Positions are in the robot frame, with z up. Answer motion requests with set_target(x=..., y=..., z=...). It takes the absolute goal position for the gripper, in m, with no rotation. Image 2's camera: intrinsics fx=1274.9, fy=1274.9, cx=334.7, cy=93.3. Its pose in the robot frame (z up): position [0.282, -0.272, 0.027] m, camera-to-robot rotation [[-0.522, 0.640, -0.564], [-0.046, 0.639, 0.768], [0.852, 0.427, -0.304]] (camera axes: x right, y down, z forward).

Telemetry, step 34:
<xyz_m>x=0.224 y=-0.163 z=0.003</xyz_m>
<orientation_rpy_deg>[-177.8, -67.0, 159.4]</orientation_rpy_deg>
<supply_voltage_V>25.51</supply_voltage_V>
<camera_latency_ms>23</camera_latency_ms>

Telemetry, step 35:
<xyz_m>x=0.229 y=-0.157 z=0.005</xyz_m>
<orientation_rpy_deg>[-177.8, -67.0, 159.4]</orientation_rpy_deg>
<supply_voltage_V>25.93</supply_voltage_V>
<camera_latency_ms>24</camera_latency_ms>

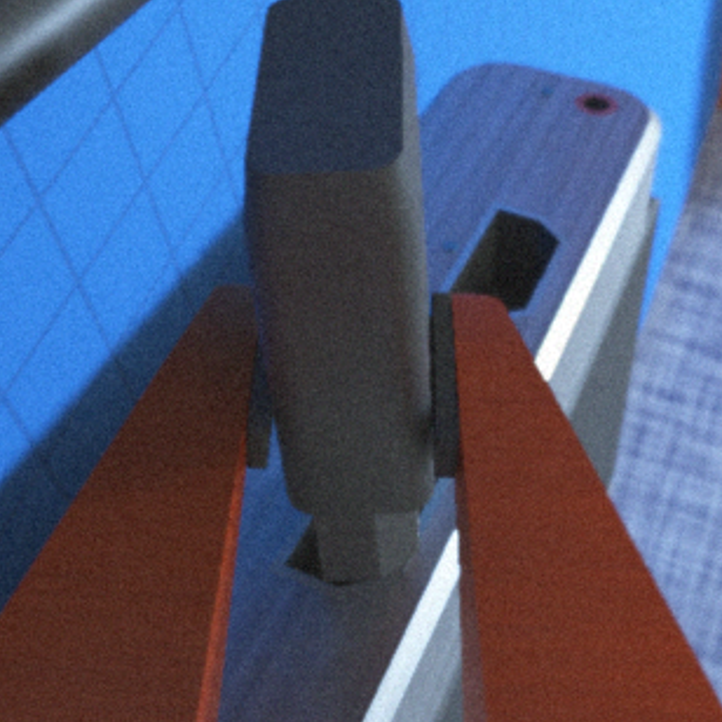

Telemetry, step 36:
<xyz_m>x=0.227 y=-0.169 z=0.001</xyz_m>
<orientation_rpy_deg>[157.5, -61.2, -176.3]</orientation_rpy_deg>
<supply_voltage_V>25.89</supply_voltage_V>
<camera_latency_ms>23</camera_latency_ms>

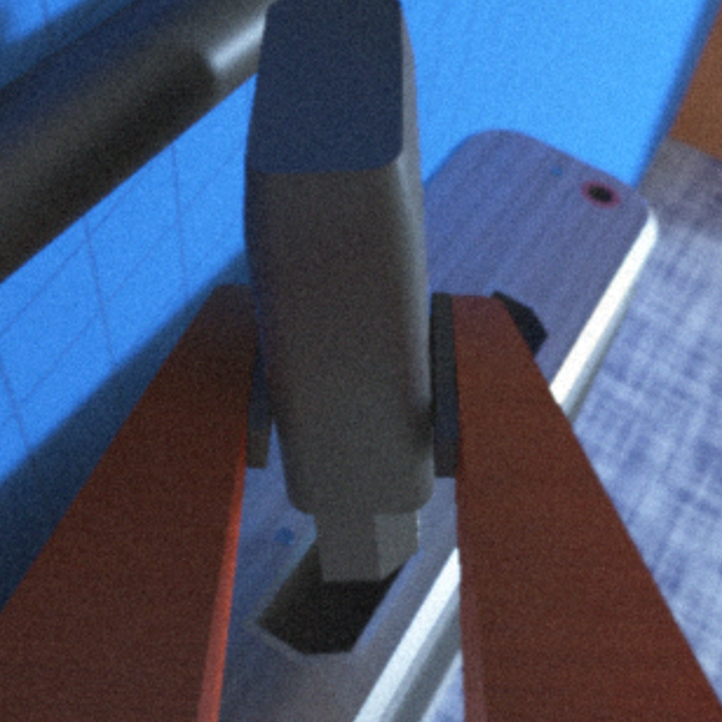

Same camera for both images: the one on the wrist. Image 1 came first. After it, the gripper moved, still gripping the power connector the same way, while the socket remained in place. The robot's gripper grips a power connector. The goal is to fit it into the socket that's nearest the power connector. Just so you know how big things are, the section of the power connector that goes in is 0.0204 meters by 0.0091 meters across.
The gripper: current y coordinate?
-0.169
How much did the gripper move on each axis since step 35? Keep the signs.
x=-0.002 y=-0.012 z=-0.004
